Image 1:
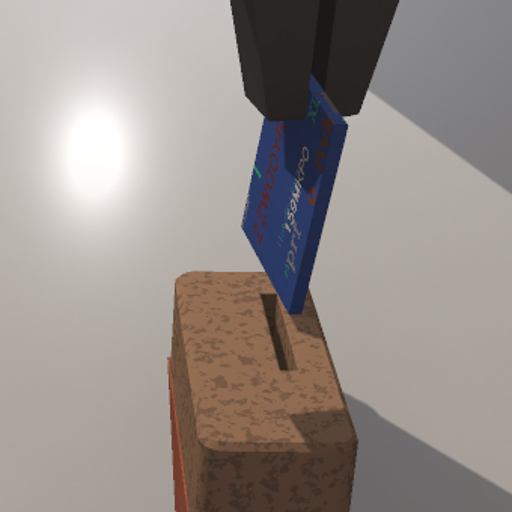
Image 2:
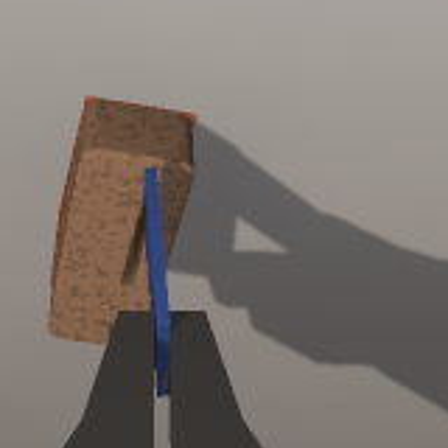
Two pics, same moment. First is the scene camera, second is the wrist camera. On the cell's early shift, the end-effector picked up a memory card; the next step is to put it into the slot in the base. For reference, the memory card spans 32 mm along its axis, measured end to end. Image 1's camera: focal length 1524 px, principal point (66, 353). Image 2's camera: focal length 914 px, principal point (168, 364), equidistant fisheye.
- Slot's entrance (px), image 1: (278, 329)
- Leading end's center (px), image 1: (270, 269)
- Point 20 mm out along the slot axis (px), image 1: (290, 205)
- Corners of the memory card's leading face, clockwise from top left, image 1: (240, 227), (253, 227), (301, 314), (288, 315)
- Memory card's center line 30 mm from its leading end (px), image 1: (309, 95)
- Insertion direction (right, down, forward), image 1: [-0.01, 0.88, 0.48]
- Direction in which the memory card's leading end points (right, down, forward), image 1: [-0.11, 0.80, 0.60]
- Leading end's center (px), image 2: (150, 210)
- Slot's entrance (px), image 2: (138, 243)
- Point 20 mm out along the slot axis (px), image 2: (137, 320)
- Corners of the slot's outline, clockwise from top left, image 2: (144, 195), (157, 198), (133, 286), (120, 284)
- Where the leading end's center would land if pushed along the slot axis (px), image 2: (150, 196)
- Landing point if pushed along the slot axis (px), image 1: (267, 292)
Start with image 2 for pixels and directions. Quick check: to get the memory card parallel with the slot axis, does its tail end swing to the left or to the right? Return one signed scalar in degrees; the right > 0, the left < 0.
-4
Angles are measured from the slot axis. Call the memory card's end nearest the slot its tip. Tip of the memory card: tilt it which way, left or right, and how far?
4° to the right
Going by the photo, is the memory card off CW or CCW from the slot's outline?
It's off 12° CCW.
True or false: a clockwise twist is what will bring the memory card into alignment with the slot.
True
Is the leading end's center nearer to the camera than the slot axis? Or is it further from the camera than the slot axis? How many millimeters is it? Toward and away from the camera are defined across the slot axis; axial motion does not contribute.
Nearer, 12 mm
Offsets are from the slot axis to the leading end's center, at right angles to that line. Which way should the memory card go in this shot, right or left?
It should go left.
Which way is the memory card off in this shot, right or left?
It's off to the right.
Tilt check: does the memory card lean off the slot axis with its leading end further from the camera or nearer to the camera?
Nearer
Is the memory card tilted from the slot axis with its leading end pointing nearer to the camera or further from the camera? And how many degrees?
Nearer, 9°
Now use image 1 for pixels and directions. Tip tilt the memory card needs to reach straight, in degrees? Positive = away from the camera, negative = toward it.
-7°
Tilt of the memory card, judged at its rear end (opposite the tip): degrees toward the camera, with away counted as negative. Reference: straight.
7°
